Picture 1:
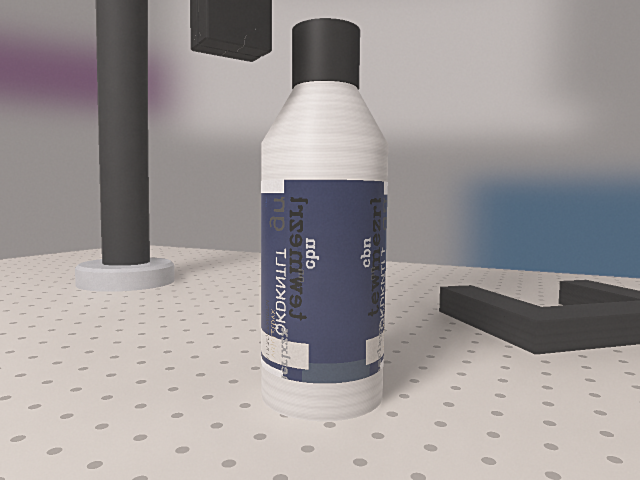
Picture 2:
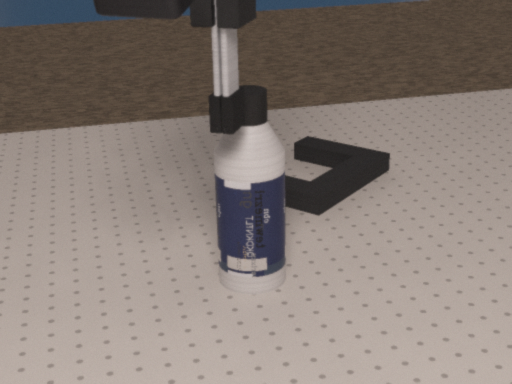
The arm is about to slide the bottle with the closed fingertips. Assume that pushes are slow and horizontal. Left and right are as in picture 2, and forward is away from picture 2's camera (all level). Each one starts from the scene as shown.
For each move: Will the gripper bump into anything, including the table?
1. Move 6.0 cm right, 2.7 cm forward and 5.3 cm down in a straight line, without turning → Yes
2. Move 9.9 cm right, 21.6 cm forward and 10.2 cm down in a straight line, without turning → Yes
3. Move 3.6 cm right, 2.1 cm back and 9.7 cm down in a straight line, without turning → No
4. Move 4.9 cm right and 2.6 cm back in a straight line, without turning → No
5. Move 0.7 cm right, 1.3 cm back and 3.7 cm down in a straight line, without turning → No
